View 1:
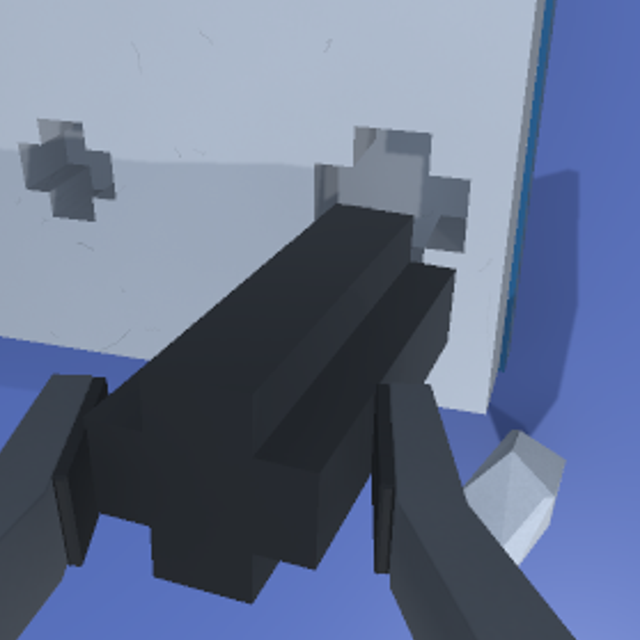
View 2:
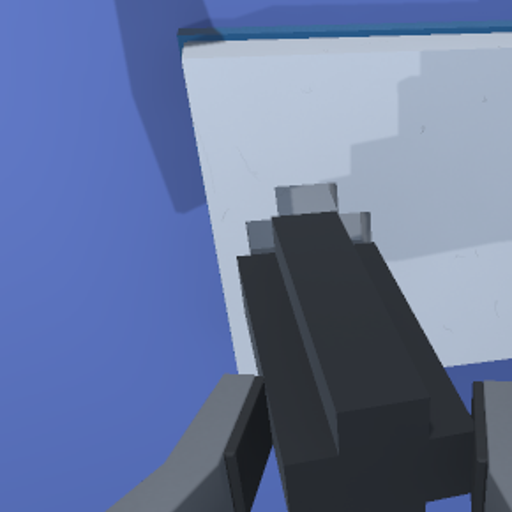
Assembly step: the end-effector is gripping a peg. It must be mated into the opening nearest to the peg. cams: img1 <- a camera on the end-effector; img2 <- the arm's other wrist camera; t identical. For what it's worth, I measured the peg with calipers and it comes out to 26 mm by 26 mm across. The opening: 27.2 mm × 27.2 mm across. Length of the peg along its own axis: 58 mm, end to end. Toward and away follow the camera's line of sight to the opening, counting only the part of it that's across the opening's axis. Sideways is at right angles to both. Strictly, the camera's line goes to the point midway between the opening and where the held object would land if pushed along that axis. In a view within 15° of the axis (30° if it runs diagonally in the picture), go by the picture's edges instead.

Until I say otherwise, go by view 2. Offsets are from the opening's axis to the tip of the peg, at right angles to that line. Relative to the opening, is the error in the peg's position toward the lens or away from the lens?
Toward the lens
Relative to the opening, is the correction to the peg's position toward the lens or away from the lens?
Away from the lens
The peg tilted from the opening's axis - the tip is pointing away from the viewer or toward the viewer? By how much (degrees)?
toward, 4°
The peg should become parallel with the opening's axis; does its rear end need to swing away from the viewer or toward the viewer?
toward
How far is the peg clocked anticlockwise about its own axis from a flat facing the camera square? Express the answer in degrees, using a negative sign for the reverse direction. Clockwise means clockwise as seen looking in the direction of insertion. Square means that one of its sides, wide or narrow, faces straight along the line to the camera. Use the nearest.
-14
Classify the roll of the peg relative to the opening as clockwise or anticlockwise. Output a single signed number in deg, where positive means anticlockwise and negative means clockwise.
-1
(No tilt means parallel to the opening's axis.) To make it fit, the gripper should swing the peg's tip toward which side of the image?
Right
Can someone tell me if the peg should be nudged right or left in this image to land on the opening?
It should be nudged right.
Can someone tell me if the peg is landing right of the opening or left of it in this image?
It's landing left of it.
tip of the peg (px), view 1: (369, 291)
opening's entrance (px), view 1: (389, 208)
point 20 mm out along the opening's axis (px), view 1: (360, 253)
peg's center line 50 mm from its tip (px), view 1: (231, 455)
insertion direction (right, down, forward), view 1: [0.27, -0.53, 0.80]
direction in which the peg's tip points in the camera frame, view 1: [0.33, -0.47, 0.82]
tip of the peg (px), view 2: (309, 277)
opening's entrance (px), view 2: (311, 244)
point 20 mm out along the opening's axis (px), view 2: (322, 282)
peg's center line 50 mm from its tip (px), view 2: (370, 442)
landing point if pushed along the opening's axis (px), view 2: (297, 229)
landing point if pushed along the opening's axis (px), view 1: (403, 231)
